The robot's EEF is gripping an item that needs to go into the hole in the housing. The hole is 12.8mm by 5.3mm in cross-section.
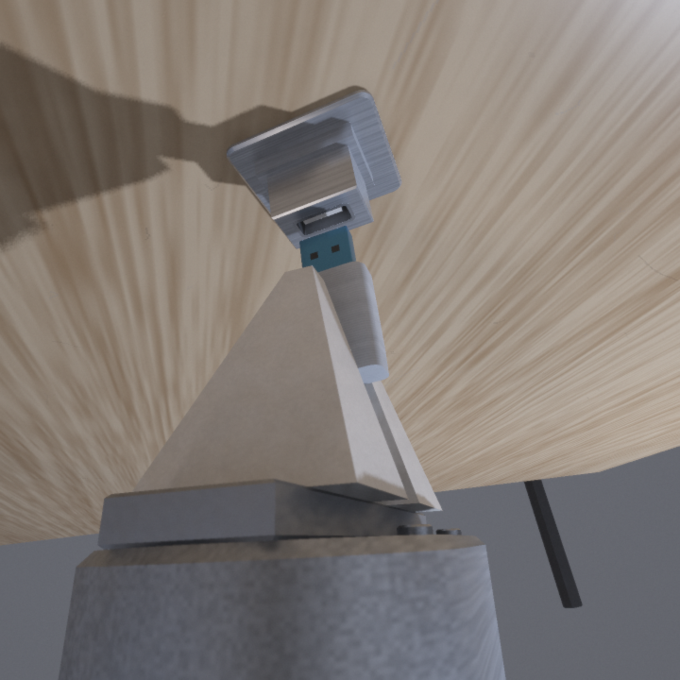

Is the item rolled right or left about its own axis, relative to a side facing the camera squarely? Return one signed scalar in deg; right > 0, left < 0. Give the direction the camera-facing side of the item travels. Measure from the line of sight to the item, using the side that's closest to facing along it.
-17
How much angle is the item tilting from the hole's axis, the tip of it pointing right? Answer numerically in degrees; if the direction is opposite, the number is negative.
1
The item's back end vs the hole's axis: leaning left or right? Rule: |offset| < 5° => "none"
none
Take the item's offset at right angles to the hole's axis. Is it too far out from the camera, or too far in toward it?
Too far out from the camera, 1.3 mm.
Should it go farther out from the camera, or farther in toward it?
Farther in toward the camera, 1.3 mm.
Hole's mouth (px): (324, 220)
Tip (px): (325, 238)
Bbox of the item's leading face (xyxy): [298, 224, 352, 251]
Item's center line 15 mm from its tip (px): (333, 291)
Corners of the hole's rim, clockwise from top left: (295, 223), (345, 204), (352, 218), (304, 235)
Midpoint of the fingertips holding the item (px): (319, 290)
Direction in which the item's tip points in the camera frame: [-0.12, -0.89, 0.45]
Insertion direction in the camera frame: [-0.15, -0.89, 0.44]
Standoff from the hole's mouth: 4.1 mm
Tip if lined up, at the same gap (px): (326, 234)
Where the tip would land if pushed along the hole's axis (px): (323, 224)
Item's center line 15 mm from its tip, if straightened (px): (334, 291)
